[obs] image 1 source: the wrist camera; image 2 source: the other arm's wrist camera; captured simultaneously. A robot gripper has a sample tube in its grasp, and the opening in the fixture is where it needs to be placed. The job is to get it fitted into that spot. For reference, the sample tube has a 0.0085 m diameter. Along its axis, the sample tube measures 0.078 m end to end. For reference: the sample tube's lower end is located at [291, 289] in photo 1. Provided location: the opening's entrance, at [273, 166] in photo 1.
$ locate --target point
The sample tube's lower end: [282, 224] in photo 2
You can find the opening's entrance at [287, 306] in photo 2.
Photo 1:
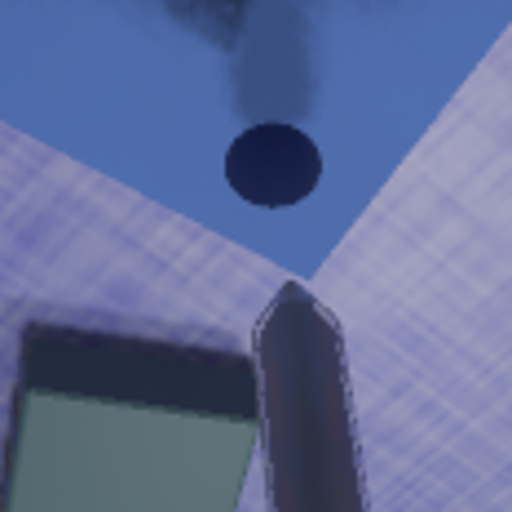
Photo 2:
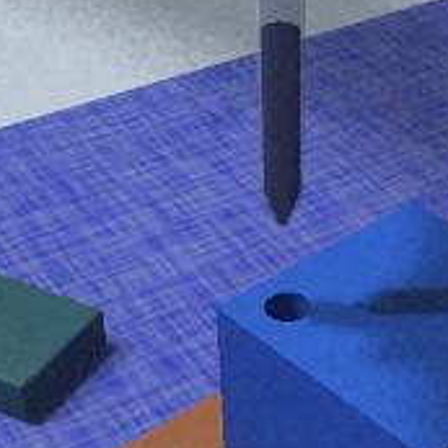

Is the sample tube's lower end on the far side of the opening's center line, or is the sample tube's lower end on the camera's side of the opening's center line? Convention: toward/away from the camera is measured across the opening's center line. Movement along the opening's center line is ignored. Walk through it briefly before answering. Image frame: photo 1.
Photo 1: tip at [291, 289], opening at [273, 166]
Photo 2: tip at [282, 224], opening at [287, 306]
Let g be the gap along the axis, d the offset away from photo 1's camera, and s the offset to the right in photo 1
s ≈ 0.3 mm
In photo 1 it looks 11.8 mm out along the axis: 0.51 g + 0.86 d = 11.8
In photo 2 it looks 16.8 mm out along the axis: 0.78 g + 0.1 d - 0.62 s = 16.8
Solving: g = 21.7 mm, d = 0.9 mm
=> far side
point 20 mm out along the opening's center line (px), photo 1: [286, 273]
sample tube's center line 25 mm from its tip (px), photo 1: [312, 458]
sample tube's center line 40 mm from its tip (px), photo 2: [280, 47]
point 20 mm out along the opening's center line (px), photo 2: [287, 230]
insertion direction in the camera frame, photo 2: [-0.01, 0.77, 0.64]
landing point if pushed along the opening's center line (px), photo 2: [283, 307]
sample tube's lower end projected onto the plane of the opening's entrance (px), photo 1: [276, 173]
